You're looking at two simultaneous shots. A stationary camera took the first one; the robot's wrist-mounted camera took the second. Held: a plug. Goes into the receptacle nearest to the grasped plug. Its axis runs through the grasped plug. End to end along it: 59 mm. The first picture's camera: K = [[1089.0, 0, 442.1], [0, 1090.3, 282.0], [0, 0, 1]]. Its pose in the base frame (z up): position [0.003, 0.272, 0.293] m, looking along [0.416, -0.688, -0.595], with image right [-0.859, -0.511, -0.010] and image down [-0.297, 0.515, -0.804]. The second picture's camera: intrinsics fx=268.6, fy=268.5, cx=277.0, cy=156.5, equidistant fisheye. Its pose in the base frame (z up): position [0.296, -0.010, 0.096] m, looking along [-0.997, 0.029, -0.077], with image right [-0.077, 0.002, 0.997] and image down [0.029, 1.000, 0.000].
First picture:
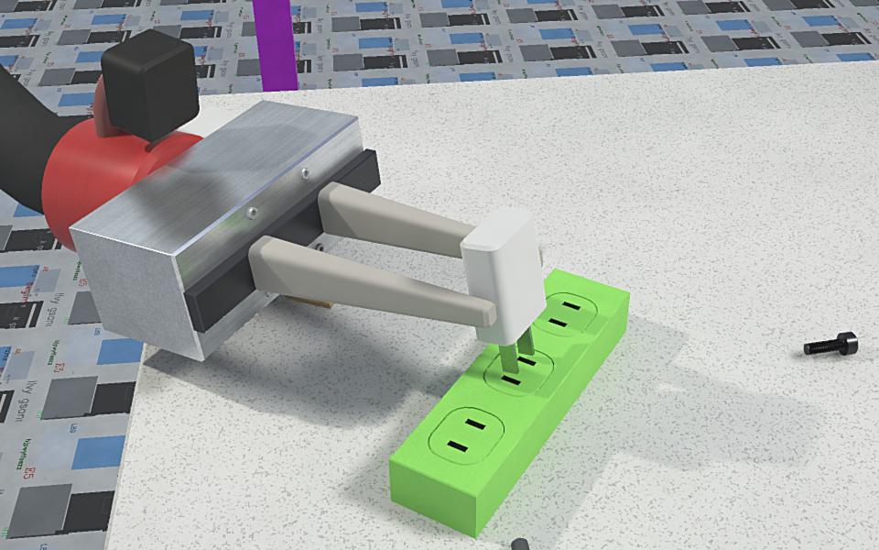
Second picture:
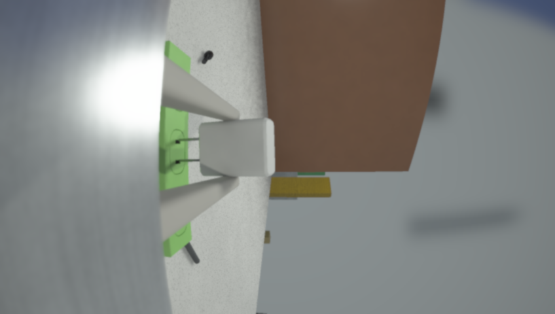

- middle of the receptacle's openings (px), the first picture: [518, 370]
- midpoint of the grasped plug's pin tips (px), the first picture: [519, 363]
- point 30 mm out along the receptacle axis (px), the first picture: [521, 307]
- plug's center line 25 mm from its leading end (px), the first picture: [510, 307]
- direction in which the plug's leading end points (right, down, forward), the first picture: [0.17, 0.86, 0.48]
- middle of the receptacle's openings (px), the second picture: [177, 151]
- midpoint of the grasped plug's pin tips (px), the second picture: [181, 150]
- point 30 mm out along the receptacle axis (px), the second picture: [222, 151]
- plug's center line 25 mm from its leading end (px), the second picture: [215, 148]
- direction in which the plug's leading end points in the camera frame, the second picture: [-0.96, 0.02, 0.28]
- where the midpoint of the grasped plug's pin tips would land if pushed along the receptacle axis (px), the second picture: [177, 150]
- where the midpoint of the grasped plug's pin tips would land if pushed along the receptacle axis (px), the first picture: [518, 368]
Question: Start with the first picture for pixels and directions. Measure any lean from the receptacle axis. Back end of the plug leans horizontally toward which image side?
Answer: Left
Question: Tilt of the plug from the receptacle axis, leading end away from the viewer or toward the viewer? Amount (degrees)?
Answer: 6.4 degrees toward
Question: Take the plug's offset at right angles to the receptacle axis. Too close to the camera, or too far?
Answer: Too far.
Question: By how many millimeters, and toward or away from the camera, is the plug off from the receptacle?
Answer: 1.0 mm away from the camera.
